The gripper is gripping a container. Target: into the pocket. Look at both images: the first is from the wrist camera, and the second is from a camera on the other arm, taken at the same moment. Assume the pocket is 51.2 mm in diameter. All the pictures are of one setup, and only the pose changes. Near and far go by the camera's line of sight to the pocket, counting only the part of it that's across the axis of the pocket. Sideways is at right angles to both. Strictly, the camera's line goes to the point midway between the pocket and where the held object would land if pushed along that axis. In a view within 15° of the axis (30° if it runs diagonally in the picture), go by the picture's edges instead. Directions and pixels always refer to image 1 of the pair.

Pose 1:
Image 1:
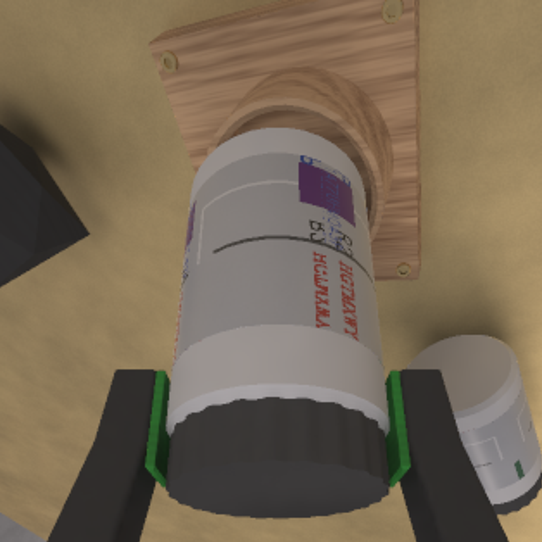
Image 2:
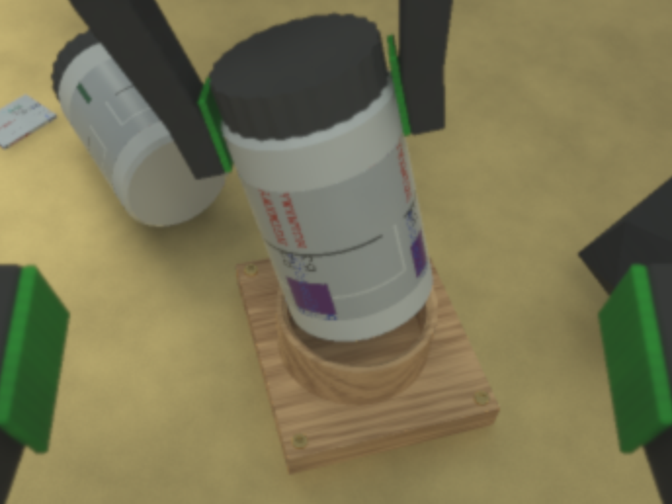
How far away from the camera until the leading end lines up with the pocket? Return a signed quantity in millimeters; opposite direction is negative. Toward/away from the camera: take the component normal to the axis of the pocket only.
6.2
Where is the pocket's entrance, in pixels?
x=290, y=201

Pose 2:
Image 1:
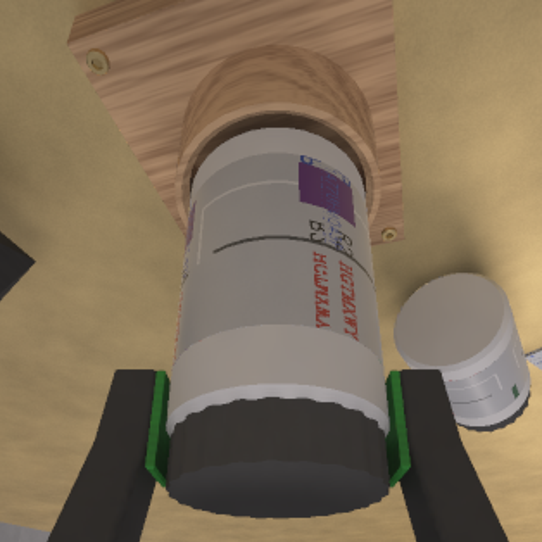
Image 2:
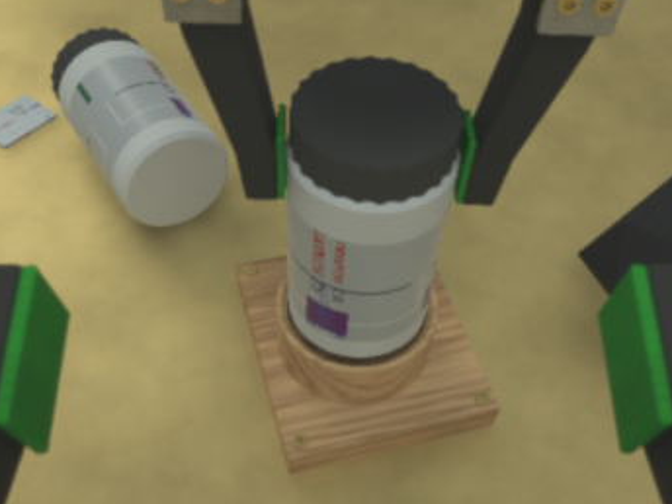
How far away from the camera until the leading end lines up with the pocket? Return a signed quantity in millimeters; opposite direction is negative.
0.0
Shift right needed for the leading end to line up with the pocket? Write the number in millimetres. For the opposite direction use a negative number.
0.0
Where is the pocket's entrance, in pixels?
x=277, y=205

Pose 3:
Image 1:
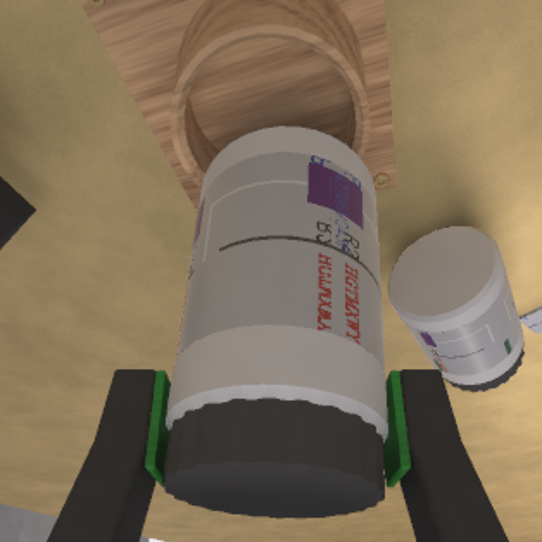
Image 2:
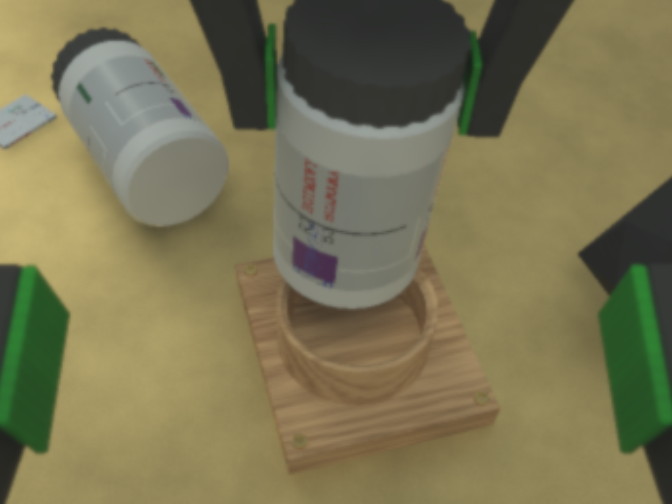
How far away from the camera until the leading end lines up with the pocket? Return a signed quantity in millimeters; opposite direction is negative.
-4.7
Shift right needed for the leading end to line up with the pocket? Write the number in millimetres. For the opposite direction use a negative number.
-5.2
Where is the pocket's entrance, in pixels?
x=270, y=139

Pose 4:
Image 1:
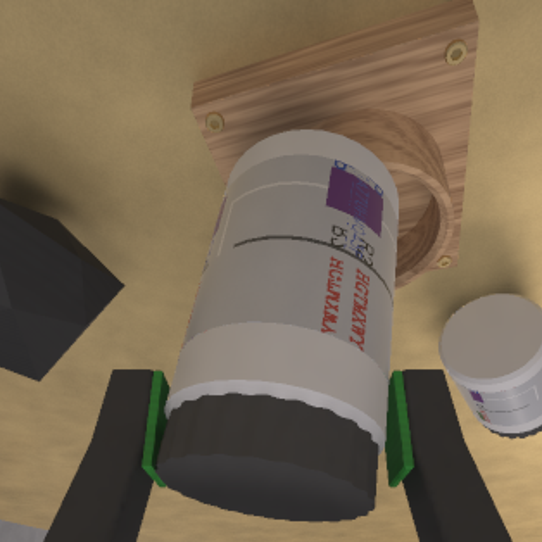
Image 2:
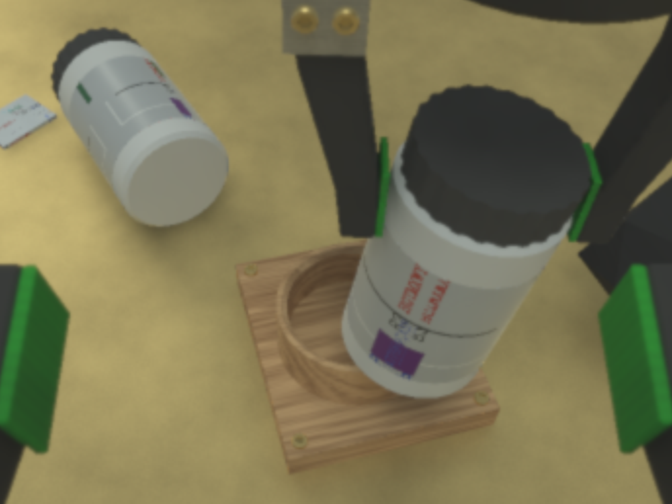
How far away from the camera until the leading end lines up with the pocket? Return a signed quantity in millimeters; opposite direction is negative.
21.8
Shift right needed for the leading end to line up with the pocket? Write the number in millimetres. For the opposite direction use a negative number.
14.5
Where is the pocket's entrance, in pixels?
x=361, y=242

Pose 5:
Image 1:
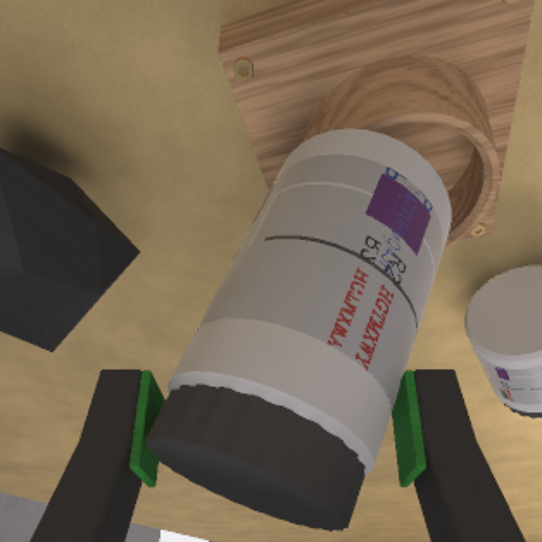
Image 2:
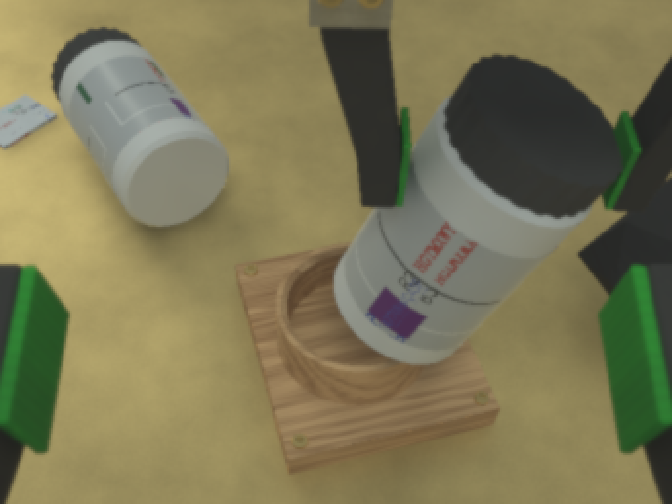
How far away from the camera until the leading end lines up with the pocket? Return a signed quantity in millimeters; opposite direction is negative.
12.8
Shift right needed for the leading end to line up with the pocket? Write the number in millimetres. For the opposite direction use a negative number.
10.1
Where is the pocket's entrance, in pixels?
x=396, y=204

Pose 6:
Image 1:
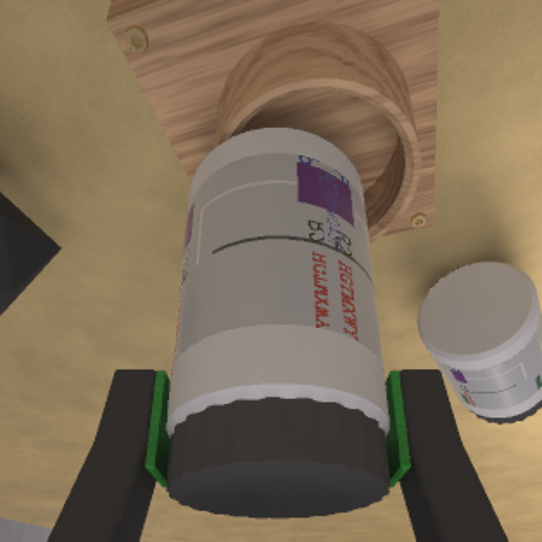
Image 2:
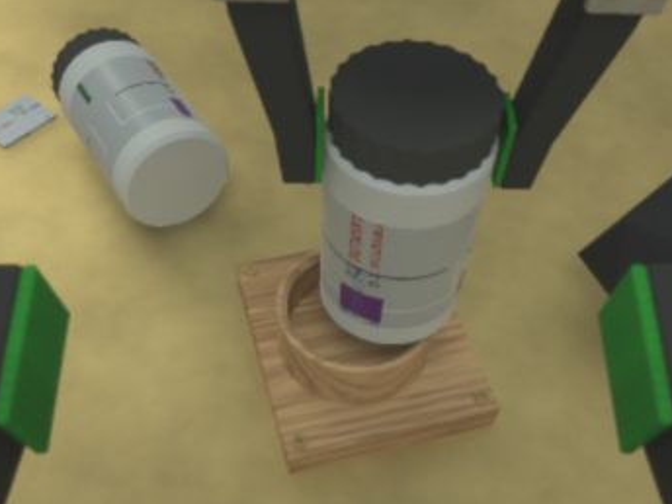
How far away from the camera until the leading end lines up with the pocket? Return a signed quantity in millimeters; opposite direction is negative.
-2.7
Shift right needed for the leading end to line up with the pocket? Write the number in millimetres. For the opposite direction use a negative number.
11.2
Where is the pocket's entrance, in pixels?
x=314, y=187
